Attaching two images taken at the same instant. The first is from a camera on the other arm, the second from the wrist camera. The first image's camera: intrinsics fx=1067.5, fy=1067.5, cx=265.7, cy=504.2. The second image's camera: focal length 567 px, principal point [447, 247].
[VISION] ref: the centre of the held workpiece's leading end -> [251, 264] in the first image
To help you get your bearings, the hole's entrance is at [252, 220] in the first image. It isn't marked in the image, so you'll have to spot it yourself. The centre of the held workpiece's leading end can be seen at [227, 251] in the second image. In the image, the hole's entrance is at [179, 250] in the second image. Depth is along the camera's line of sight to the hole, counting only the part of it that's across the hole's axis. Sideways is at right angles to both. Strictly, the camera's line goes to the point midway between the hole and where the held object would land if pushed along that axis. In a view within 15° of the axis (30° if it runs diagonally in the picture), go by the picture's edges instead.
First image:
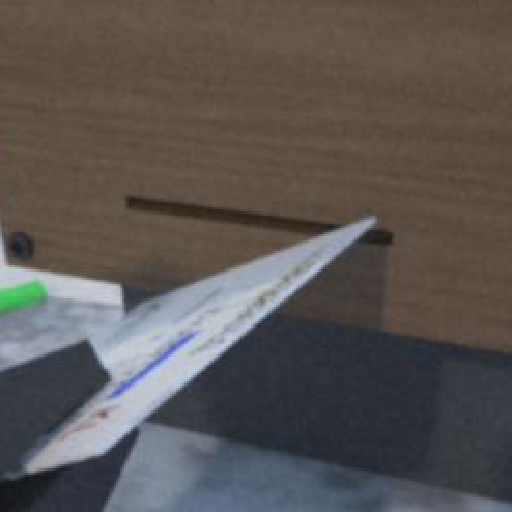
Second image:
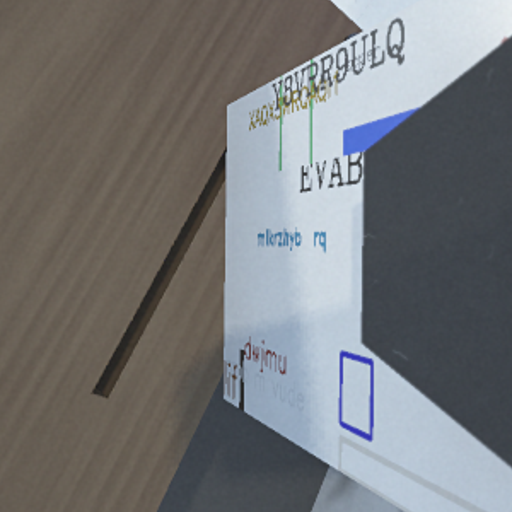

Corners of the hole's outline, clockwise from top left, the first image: [124, 195], [392, 232], [392, 247], [126, 209]
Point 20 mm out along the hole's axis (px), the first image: [203, 260]
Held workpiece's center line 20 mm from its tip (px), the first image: [200, 303]
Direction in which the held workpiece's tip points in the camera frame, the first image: [0.44, -0.50, 0.74]
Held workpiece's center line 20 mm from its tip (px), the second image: [270, 253]
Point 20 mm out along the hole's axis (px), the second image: [220, 251]
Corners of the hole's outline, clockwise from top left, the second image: [240, 122], [252, 130], [108, 398], [92, 393]
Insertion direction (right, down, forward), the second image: [-0.68, -0.01, 0.74]
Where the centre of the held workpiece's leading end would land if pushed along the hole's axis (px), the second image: [214, 251]
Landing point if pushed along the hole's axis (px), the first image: [266, 251]
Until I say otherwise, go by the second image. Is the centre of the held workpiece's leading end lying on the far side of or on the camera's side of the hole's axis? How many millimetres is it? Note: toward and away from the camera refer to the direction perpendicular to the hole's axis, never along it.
6.4 mm to the far side
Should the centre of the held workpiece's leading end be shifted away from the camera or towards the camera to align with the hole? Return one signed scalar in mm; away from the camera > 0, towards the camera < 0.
-6.4
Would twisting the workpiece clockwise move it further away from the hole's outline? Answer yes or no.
No
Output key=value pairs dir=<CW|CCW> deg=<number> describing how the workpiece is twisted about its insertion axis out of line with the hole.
dir=CCW deg=26
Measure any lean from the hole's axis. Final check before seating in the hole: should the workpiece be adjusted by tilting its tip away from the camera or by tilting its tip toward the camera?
It should be adjusted by tilting its tip 3° toward the camera.
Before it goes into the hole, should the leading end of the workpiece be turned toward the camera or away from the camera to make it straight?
toward
